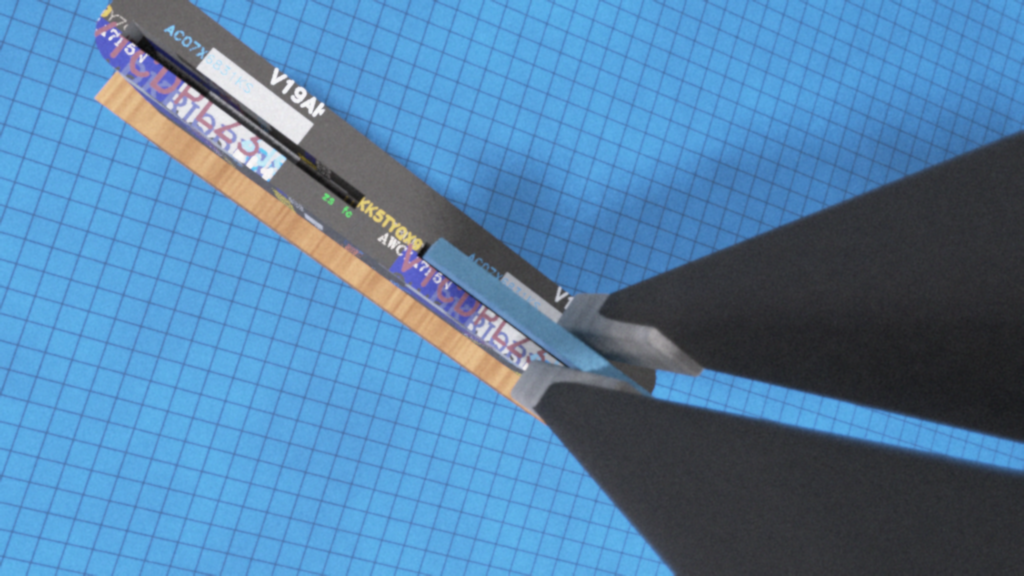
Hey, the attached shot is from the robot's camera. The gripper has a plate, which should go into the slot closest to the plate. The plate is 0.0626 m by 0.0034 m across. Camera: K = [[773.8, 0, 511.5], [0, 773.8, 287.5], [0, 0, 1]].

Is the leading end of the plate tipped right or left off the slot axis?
right
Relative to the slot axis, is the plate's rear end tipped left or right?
left
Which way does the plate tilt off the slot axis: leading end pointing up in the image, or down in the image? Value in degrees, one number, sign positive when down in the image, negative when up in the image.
-1
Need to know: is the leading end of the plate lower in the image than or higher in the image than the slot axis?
lower
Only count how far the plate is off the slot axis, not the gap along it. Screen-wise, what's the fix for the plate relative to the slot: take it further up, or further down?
Take it further up on the screen.
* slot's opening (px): (522, 324)
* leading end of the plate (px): (540, 336)
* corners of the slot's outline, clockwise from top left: (426, 241), (622, 389), (613, 402), (416, 255)
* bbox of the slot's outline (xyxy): [416, 241, 622, 402]
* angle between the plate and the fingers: 12°
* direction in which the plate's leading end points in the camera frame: [-0.13, -0.03, 0.99]
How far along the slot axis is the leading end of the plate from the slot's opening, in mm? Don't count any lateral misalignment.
Can't tell exactly when looking along the axis: probably 17 to 37 mm. A look from the side would help.
